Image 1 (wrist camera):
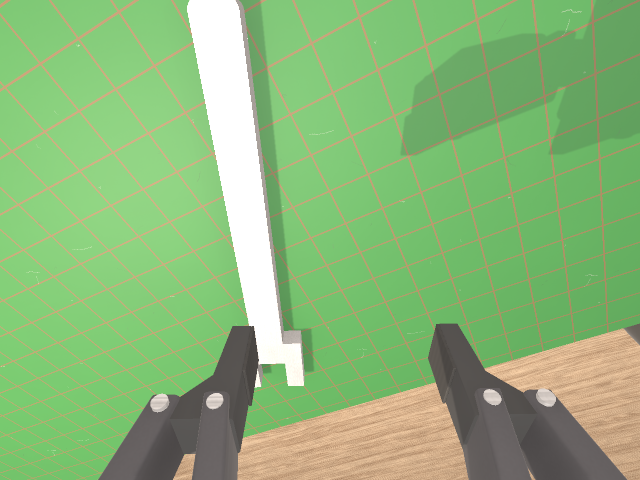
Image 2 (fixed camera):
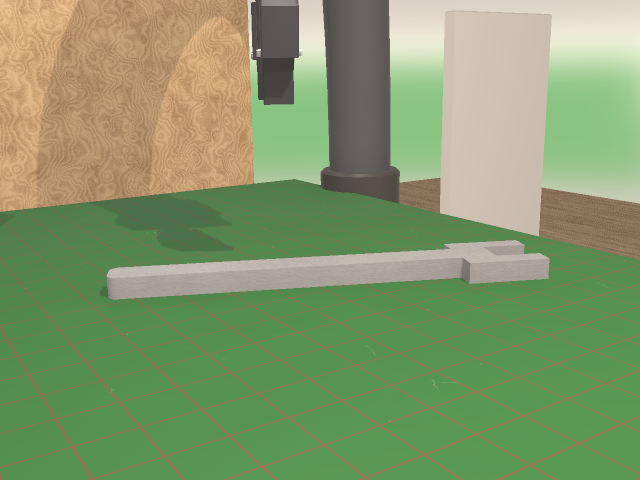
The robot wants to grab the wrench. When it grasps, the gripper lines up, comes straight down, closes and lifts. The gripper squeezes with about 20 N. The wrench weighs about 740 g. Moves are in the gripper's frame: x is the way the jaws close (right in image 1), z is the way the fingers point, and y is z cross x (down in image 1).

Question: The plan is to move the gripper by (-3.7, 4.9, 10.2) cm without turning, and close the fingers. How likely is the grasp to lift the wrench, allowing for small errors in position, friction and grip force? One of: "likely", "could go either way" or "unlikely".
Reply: likely
